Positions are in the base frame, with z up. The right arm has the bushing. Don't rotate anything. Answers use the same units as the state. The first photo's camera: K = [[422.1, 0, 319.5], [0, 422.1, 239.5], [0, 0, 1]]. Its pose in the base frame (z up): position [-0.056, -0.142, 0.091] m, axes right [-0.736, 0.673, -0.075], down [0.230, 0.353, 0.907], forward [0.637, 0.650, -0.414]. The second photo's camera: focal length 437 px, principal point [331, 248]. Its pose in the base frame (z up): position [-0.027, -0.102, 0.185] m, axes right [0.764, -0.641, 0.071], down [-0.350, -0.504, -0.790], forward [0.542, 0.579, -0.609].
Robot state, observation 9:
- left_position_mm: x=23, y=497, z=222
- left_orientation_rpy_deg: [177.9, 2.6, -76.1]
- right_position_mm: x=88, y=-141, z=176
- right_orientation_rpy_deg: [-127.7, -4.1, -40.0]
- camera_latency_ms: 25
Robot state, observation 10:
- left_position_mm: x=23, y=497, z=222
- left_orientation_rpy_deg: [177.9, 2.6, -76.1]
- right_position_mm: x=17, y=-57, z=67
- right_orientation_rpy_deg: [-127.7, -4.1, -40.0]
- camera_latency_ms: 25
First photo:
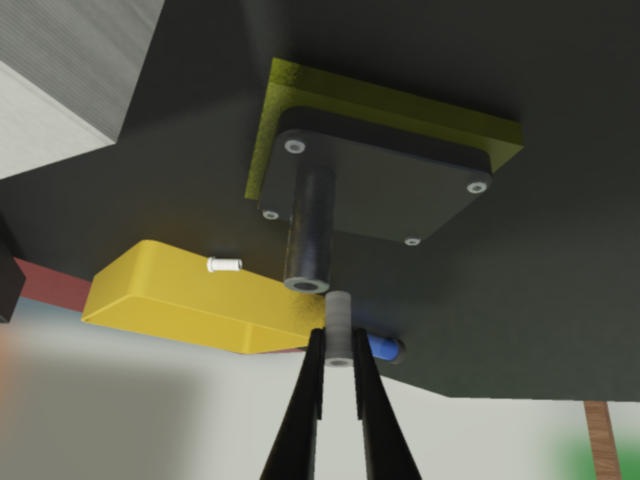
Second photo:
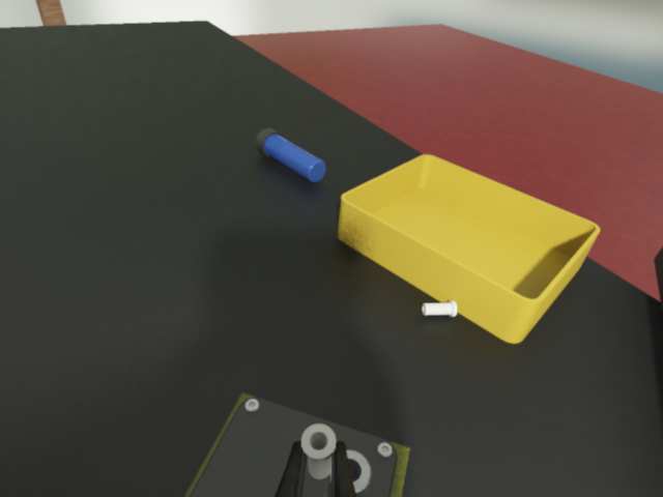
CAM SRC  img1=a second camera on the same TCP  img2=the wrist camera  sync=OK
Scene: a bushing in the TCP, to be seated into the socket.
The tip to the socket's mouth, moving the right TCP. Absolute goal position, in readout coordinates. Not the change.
x=24, y=-62, z=65
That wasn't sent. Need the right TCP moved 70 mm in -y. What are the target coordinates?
x=17, y=-127, z=67
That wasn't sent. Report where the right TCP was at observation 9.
x=88, y=-141, z=176
